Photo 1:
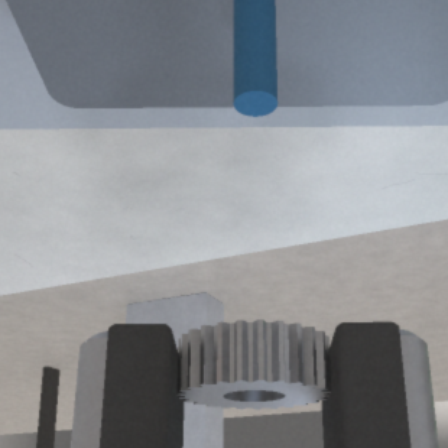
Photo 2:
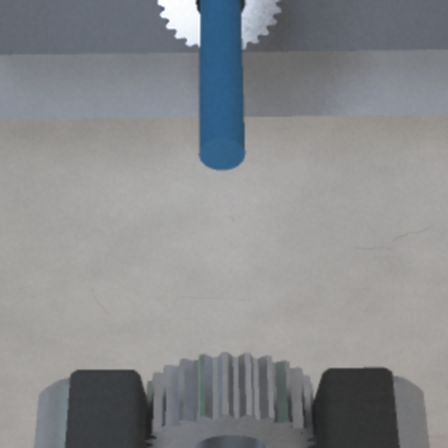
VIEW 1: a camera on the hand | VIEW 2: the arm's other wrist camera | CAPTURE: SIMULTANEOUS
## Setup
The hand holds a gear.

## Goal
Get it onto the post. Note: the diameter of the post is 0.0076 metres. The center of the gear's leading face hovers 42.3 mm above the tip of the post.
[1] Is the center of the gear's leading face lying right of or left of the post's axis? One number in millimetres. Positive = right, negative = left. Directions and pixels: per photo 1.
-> -1

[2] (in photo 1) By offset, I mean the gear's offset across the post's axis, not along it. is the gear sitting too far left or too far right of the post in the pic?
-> too far left

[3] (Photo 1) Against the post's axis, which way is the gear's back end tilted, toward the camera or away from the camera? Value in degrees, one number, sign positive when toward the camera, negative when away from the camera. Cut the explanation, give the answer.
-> 0
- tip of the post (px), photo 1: (255, 104)
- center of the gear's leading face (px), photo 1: (253, 341)
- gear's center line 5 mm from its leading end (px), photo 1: (254, 373)
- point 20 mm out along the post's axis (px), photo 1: (256, 209)
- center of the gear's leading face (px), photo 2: (229, 390)
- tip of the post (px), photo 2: (222, 154)
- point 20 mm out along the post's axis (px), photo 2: (223, 256)
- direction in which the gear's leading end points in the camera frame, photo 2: [-0.01, -0.89, 0.46]
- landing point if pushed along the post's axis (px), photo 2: (226, 155)
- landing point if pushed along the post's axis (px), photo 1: (251, 103)

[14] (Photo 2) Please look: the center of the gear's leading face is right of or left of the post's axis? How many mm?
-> right, 1 mm
